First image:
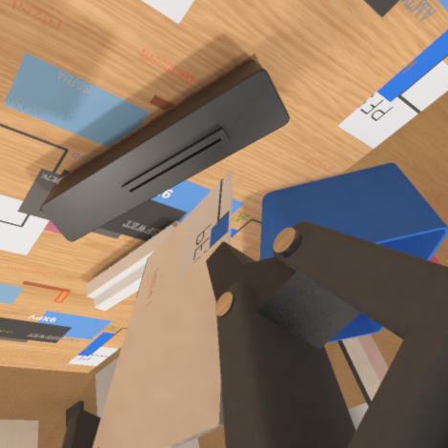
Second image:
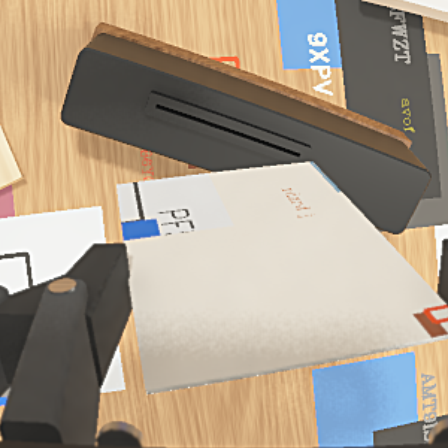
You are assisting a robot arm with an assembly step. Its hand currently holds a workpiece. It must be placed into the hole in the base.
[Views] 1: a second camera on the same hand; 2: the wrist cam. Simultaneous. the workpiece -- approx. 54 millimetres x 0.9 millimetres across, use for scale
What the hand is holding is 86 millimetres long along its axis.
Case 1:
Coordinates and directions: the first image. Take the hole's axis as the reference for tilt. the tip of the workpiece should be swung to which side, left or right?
left
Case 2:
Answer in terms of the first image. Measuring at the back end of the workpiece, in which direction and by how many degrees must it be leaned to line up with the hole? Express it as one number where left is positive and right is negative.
-5°
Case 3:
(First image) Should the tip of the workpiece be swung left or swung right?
It should be swung left.
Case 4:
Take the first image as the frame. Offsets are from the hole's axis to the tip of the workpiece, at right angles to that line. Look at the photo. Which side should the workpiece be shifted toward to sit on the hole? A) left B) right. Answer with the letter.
A
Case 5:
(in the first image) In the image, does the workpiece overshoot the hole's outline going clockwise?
No.
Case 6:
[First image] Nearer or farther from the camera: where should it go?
farther
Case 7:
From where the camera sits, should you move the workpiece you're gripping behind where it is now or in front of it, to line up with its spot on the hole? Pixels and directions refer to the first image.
Behind
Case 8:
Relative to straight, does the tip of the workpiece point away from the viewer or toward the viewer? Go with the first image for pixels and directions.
toward
